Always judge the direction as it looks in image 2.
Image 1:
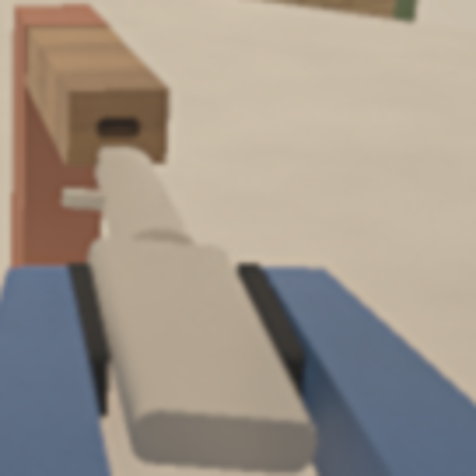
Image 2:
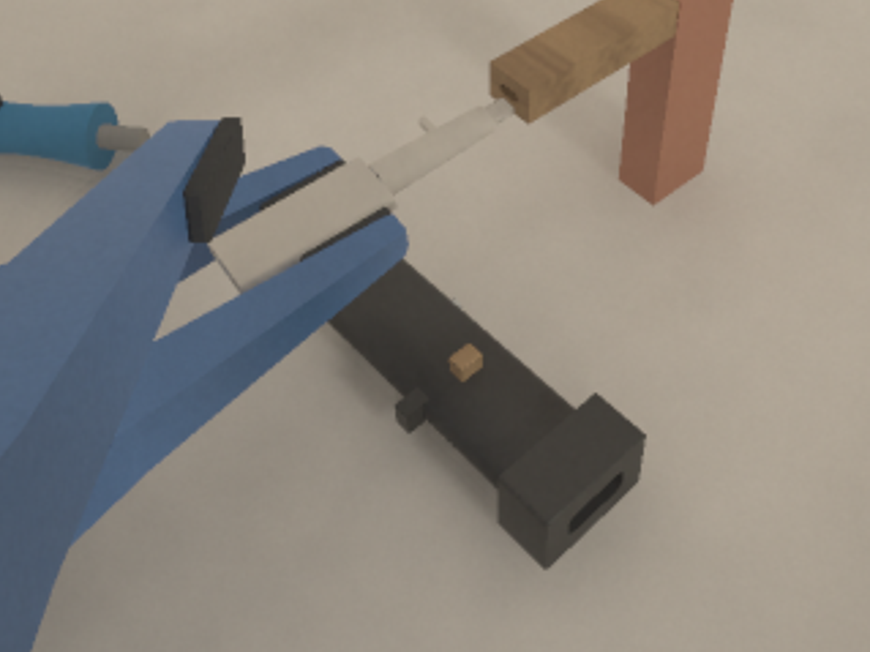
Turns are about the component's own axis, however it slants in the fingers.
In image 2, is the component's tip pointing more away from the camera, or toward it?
away
